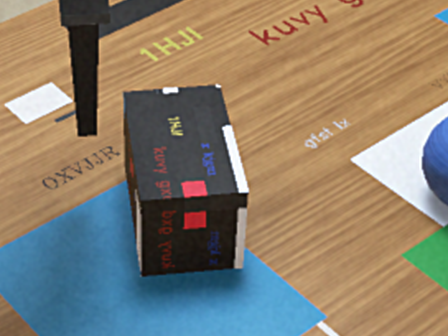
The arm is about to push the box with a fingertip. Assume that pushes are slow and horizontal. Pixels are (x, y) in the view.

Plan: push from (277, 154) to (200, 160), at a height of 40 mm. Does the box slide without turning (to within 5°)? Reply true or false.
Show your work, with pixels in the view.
In the view, it goes mostly left.
The center of mass is at (181, 177). Projected to the push's height, it's at (182, 161).
The push's line passes through the center of mass.
Pushing left, through the center of mass, slides it with almost no turn.
Answer: true
